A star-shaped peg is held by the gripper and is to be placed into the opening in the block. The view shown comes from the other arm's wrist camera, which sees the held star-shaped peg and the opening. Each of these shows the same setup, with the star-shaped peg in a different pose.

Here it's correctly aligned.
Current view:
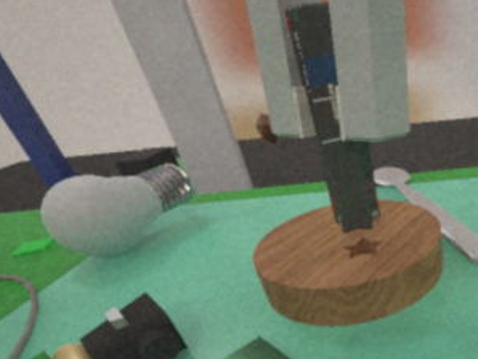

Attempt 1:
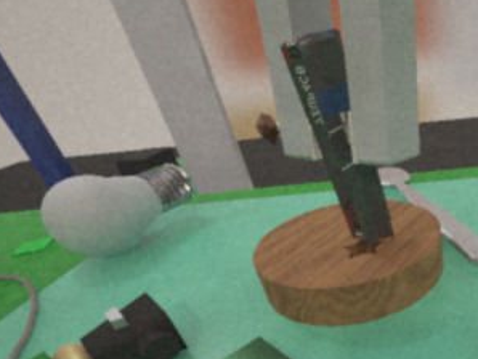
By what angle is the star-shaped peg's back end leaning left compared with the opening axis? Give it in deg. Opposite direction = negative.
7
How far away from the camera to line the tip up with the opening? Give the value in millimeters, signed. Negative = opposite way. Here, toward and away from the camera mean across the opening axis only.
-1.9
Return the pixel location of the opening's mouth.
[363, 247]
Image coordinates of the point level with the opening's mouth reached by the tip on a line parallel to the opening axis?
[377, 242]

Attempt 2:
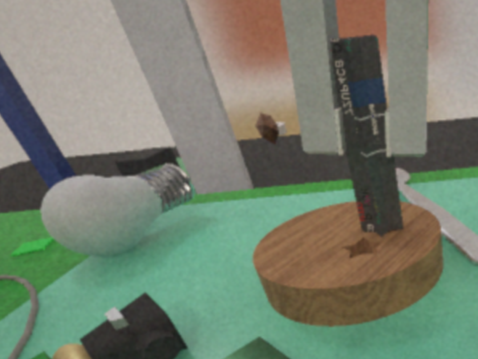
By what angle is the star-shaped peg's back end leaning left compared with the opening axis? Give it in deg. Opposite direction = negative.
0
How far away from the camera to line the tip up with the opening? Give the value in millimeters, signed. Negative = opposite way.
-11.4
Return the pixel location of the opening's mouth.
[363, 247]
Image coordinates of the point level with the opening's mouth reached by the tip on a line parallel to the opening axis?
[384, 232]
